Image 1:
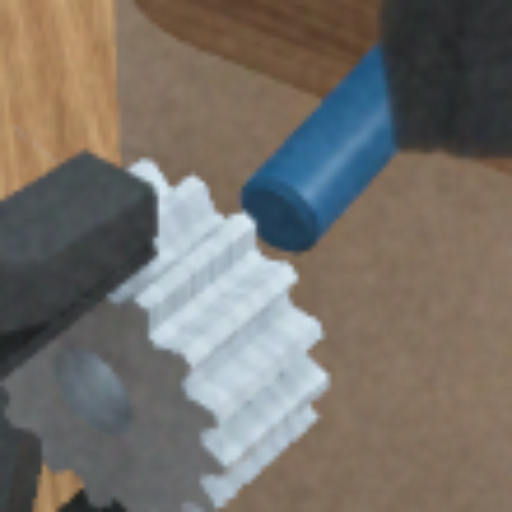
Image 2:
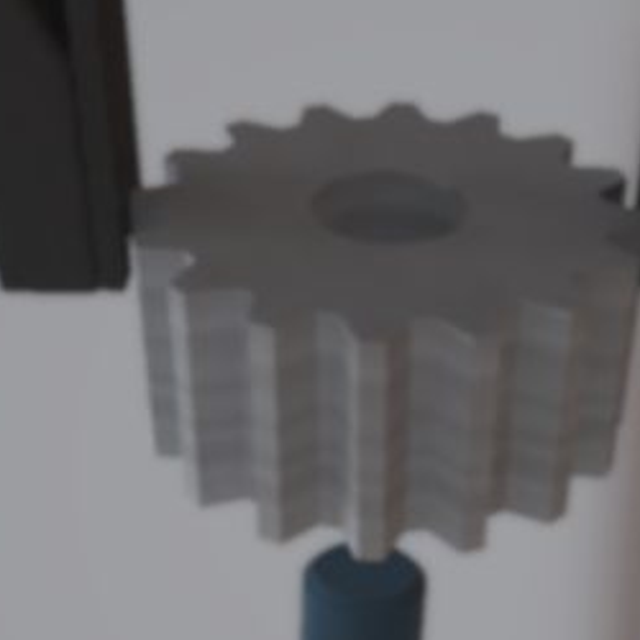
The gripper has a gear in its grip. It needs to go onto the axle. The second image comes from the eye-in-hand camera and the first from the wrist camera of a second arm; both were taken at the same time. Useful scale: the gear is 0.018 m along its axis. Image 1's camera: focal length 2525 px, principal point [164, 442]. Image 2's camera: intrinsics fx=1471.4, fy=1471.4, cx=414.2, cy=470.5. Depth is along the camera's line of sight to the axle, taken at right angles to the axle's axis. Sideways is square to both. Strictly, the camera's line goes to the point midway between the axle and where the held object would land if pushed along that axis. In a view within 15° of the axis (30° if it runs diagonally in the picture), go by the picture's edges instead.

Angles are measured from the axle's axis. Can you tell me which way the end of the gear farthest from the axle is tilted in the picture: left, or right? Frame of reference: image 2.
Left

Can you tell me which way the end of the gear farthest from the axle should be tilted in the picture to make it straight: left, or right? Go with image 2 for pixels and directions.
Right

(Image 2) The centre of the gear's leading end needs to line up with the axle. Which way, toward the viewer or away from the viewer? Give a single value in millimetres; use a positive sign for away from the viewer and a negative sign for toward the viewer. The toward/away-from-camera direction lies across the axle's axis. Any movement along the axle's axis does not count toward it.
0.5

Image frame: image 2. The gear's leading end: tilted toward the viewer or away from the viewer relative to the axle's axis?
Away

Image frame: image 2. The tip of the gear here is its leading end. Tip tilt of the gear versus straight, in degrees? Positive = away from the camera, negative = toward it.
+6°
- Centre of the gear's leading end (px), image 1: [196, 306]
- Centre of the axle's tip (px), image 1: [274, 220]
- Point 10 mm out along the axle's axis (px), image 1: [228, 270]
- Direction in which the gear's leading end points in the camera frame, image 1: [0.64, -0.55, 0.53]
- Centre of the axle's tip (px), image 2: [365, 568]
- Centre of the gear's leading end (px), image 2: [386, 407]
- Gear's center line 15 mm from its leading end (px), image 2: [389, 240]
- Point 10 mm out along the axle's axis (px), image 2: [371, 468]
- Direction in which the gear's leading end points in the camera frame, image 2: [-0.03, 0.80, 0.60]
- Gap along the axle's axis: 16.0 mm
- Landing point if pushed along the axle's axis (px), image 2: [375, 572]
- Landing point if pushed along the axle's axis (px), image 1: [271, 224]

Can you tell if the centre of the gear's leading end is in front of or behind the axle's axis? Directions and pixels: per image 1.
Behind
